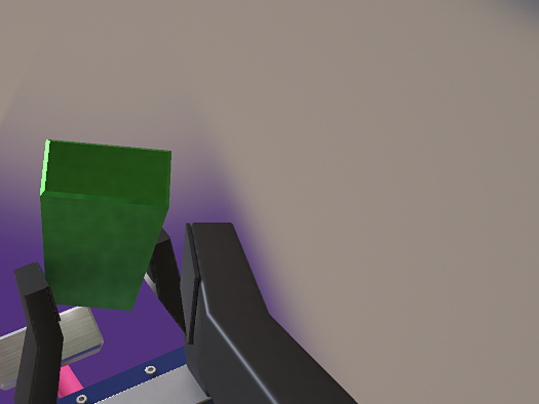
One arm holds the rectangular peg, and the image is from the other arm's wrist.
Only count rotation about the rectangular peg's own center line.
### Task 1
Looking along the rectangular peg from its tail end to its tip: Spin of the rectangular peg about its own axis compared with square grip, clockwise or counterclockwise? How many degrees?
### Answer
Counterclockwise, 27 deg
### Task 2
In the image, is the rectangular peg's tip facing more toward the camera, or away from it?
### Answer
Toward
